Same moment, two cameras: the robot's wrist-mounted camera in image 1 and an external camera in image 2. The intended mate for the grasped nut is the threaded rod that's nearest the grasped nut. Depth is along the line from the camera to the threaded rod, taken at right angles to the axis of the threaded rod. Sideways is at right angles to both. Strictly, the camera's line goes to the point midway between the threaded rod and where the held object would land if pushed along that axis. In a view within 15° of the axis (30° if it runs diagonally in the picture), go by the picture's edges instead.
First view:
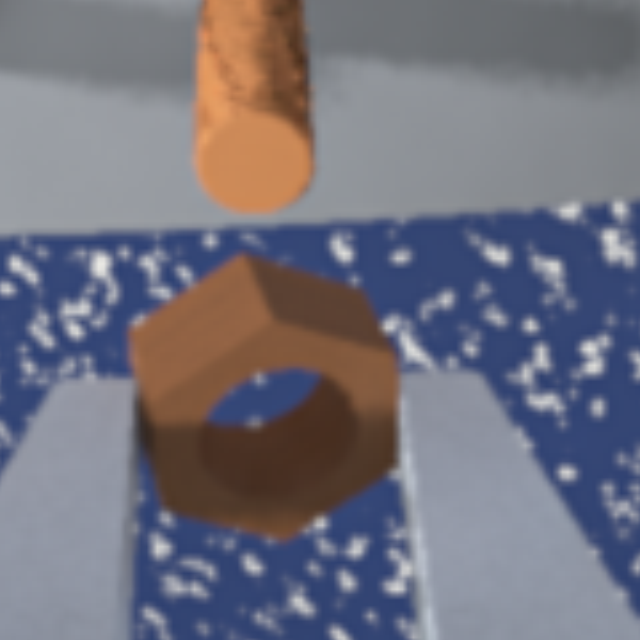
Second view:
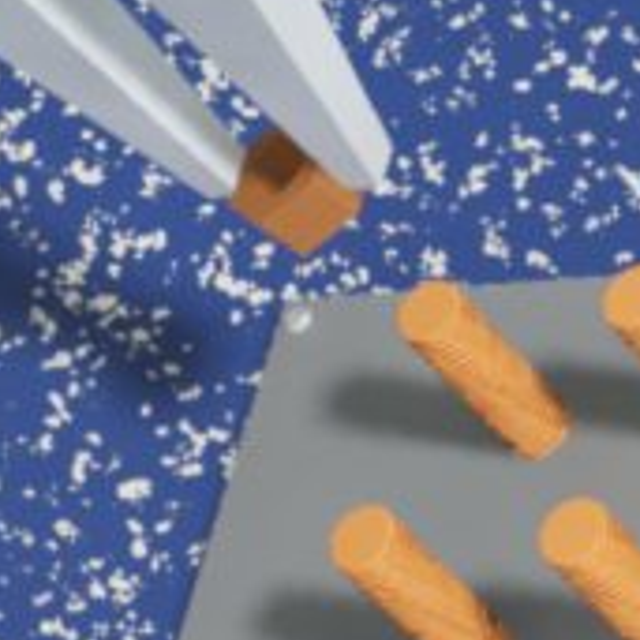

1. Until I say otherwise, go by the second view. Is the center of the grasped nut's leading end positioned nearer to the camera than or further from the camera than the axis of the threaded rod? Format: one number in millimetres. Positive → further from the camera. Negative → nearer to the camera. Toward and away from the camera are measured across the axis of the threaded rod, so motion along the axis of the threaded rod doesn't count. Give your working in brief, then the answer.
The second view: leading end at [324, 197], threaded rod at [427, 310]
The first view: leading end at [249, 362], threaded rod at [255, 165]
Let g be the gap along the axis, d the offset away from the second view's camera, and s the offset to the right in the second view
s ≈ 0.4 mm
In the second view it looks 23.6 mm out along the axis: 0.72 g + 0.69 d = 23.6
In the first view it looks -0.7 mm across the axis (right is positive): 0.79 d - 0.61 s = -0.7
Solving: g = 33.3 mm, d = -0.6 mm
Answer: -0.6
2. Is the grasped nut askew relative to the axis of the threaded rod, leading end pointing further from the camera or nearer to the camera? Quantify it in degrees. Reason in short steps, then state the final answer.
Leading end at [324, 197]
10 mm back along its center line: [280, 163]
If it were straight, that would be at [291, 162]
The difference has a component of 7.4 px further from the camera
At about 4.24 px/mm, that's 7.4 / 4.24 = 1.7 mm
Its back end leans asin(1.7 / 10) = 10° that way, so its leading end points nearer to the camera
Answer: nearer, 10°
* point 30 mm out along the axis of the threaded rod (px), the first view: [258, 341]
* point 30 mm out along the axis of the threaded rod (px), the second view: [331, 209]
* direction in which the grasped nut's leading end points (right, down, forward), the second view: [0.66, 0.51, 0.55]
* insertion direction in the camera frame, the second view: [0.49, 0.52, 0.69]
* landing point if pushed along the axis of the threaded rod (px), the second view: [430, 309]
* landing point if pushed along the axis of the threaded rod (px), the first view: [247, 165]
